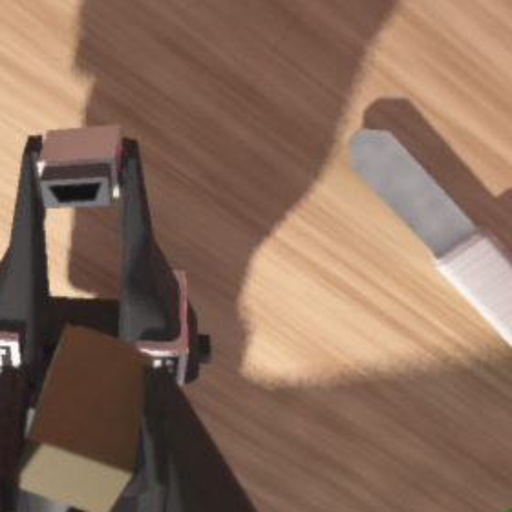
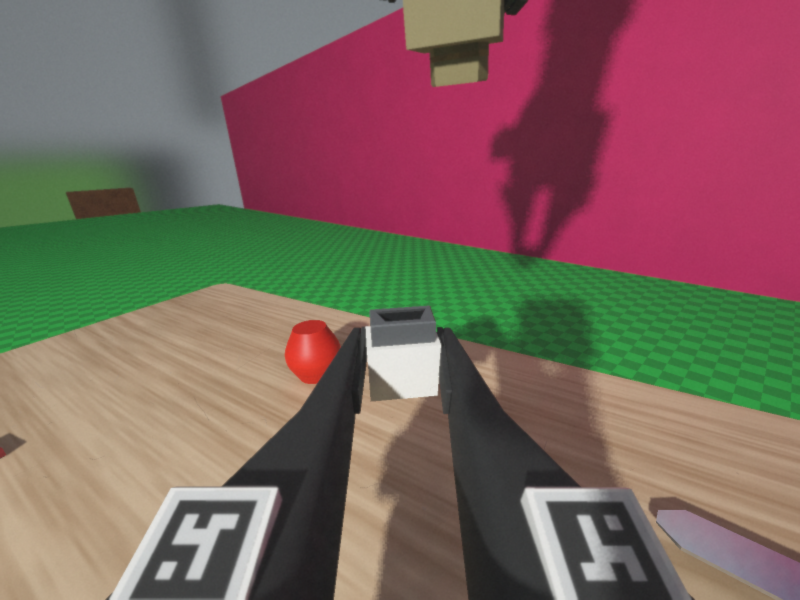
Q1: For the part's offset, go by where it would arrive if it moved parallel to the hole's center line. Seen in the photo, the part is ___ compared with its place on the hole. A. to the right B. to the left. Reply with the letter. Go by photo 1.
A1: A
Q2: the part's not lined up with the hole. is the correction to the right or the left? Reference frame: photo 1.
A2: to the left
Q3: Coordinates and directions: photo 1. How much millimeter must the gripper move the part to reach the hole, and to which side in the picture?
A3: 12.1 mm to the left
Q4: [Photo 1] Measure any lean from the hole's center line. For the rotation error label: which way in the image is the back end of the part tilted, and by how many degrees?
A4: Left, 6°
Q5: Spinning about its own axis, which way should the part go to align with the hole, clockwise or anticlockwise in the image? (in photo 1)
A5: It should go anticlockwise.
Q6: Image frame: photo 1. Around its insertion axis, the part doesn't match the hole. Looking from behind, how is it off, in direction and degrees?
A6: Clockwise by 24°
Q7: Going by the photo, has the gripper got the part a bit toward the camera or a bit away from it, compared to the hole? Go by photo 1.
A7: A bit toward the camera, 1.7 mm.
